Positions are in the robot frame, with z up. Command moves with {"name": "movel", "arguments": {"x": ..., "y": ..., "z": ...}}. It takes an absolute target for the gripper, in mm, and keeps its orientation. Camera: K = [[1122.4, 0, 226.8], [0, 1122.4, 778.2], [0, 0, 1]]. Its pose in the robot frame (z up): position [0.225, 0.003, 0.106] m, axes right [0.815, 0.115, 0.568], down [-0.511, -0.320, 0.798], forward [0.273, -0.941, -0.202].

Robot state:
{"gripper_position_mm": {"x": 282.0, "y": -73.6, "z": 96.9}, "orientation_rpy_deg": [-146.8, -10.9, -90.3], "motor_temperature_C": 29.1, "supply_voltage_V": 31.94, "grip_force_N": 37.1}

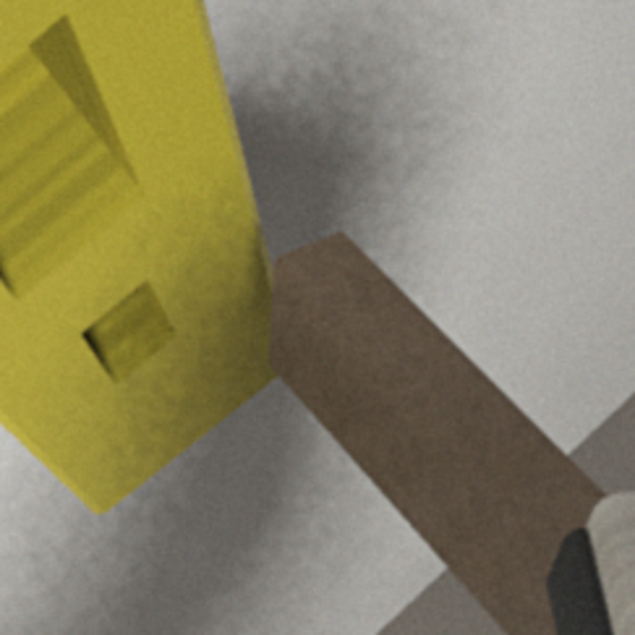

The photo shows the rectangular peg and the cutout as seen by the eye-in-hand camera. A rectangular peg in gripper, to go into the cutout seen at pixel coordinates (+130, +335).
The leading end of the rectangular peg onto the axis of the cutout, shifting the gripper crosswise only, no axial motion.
{"name": "movel", "arguments": {"x": 268.7, "y": -80.4, "z": 96.8}}
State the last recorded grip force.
37.1 N
